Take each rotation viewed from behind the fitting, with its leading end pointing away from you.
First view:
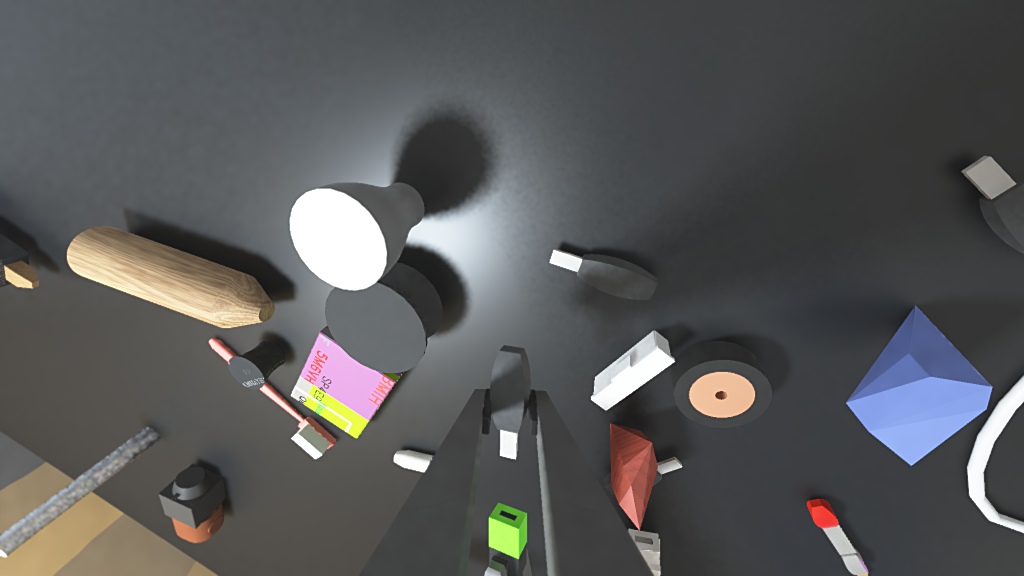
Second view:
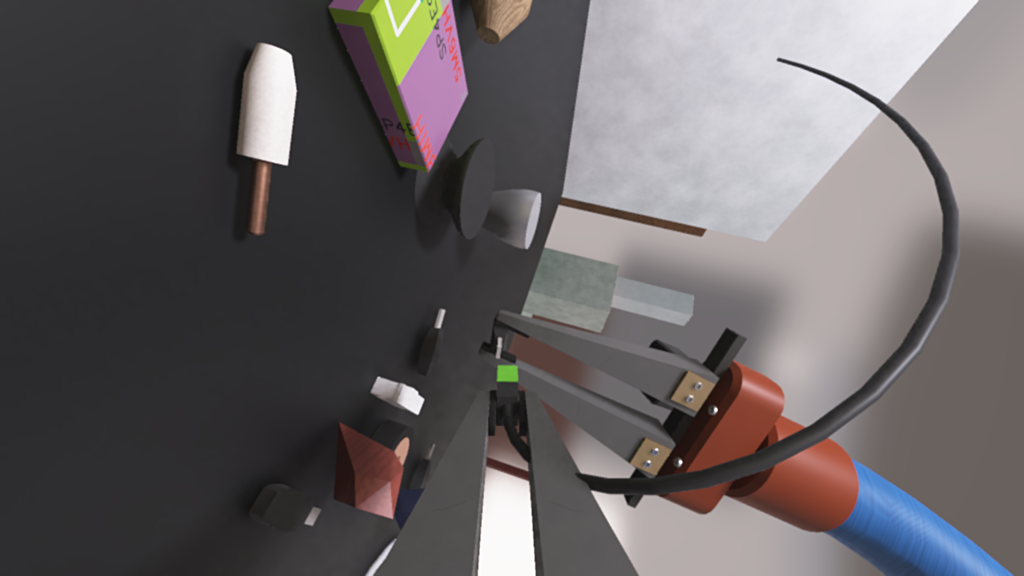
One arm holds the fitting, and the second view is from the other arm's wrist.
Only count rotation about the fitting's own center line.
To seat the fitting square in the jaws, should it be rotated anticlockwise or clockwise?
Anticlockwise
